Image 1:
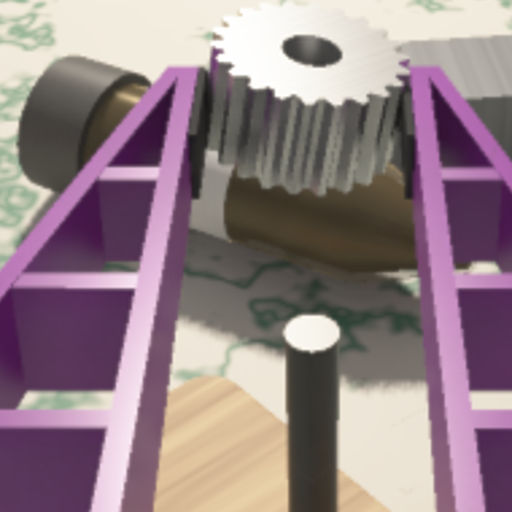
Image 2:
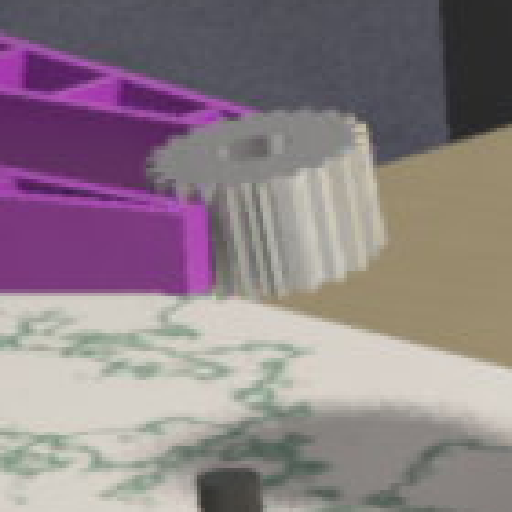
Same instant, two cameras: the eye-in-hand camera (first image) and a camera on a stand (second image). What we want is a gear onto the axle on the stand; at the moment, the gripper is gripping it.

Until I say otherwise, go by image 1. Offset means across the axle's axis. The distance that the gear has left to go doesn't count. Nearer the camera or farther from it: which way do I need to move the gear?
Nearer the camera.
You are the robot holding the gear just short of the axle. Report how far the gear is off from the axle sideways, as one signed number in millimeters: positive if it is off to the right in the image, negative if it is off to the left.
-2 mm
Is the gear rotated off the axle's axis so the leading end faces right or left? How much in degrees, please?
Left, 9 deg
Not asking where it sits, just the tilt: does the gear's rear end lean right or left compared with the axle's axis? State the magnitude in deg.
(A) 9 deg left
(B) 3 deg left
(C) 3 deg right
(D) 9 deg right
D
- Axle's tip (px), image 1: (312, 332)
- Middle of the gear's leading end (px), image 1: (296, 137)
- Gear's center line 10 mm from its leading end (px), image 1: (309, 63)
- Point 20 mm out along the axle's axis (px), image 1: (311, 196)
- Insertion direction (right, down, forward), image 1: [0.00, 0.83, 0.55]
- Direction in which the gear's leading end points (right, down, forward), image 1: [-0.15, 0.82, 0.55]
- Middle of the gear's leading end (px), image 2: (275, 257)
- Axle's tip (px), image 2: (228, 477)
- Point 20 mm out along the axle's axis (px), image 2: (212, 286)
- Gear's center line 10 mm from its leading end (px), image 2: (258, 163)
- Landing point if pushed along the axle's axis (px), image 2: (292, 481)
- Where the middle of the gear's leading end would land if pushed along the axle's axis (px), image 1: (299, 295)
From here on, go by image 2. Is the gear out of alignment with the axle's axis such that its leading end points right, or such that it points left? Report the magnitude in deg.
Right, 6 deg
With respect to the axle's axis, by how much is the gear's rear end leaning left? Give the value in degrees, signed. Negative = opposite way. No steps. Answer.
6
